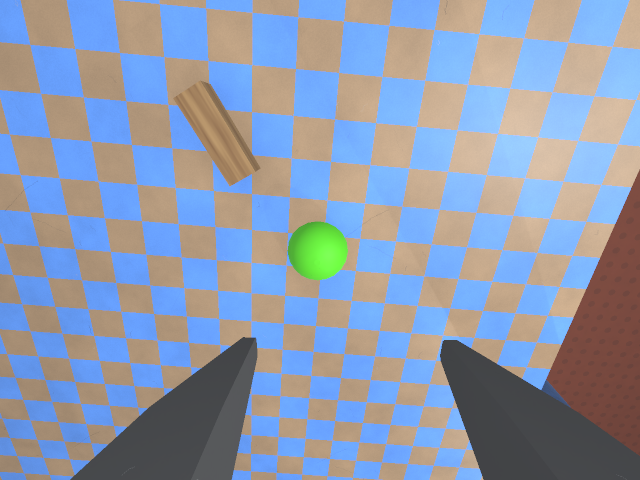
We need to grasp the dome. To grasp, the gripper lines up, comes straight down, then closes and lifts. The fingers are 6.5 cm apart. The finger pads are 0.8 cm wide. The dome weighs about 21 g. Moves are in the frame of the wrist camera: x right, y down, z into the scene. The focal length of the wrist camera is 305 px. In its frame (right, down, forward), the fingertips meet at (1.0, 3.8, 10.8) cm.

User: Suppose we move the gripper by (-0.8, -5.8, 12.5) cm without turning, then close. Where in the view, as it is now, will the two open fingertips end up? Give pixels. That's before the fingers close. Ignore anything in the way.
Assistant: (280, 213) and (366, 214)

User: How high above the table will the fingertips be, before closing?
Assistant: 1.7 cm

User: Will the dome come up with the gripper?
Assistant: No.

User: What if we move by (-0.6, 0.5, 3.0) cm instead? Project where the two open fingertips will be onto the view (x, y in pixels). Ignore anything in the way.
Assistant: (257, 333) and (401, 335)

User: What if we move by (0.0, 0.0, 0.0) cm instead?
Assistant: (257, 345) and (441, 347)

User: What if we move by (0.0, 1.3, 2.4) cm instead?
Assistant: (268, 358) and (419, 360)

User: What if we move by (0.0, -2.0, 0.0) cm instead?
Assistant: (257, 289) and (441, 292)

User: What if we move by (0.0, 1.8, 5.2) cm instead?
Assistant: (277, 344) and (401, 346)

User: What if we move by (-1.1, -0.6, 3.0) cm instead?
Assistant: (246, 309) and (390, 311)

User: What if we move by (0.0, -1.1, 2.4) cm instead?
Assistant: (267, 301) and (418, 303)

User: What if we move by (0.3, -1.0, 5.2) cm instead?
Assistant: (282, 293) and (407, 294)
